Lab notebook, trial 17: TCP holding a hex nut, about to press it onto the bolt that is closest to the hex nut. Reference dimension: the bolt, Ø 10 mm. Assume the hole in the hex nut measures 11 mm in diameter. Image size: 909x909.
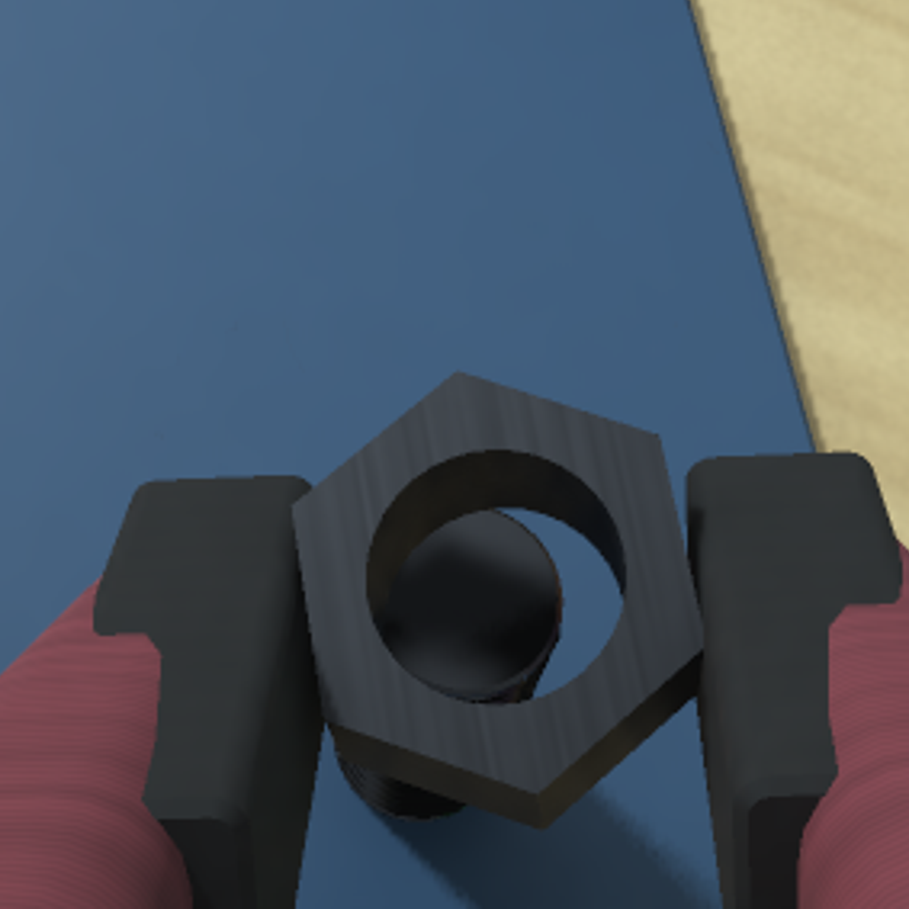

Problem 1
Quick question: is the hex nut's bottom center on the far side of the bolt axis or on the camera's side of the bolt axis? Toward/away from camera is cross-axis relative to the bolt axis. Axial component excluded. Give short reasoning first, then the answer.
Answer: Bottom at [504, 625], bolt at [464, 596]
Gap along the axis ≈ 6.5 mm
Pushed straight on, it lands at [488, 667]
Its miss has a component of 58.6 px towards the camera
Scale that way ≈ 20.29 px/mm
Offset = 58.6 / 20.29 = 2.9 mm
Answer: Camera's side

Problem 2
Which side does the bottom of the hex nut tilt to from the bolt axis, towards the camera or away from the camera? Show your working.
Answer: Bottom at [504, 625]
10 mm back along its center line: [494, 564]
If it were straight, that would be at [532, 552]
The difference has a component of 23.4 px towards the camera
At about 22.95 px/mm, that's 23.4 / 22.95 = 1.0 mm
Its back end leans asin(1.0 / 10) = 6° that way, so its bottom points away from the camera
Answer: Away

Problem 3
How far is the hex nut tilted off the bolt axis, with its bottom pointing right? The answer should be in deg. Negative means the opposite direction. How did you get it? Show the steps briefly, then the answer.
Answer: Bottom at [504, 625]
10 mm back along its center line: [494, 564]
If it were straight, that would be at [532, 552]
The difference has a component of 32.6 px left
At about 24.2 px/mm, that's 32.6 / 24.2 = 1.3 mm
Its back end leans asin(1.3 / 10) = 7° that way, so its bottom points right
Answer: 7

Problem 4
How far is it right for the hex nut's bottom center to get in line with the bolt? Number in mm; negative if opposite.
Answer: -2.2

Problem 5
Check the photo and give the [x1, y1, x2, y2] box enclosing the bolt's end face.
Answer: [365, 501, 563, 694]

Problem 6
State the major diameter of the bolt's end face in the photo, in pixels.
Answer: 200 px

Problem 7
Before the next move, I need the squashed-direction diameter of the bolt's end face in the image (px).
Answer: 190 px

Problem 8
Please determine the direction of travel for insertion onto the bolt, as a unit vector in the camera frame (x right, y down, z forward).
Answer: [-0.12, 0.48, 0.87]

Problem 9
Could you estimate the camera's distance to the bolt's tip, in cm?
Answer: 12.0 cm

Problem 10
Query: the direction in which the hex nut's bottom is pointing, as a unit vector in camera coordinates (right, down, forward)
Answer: [0.04, 0.43, 0.90]
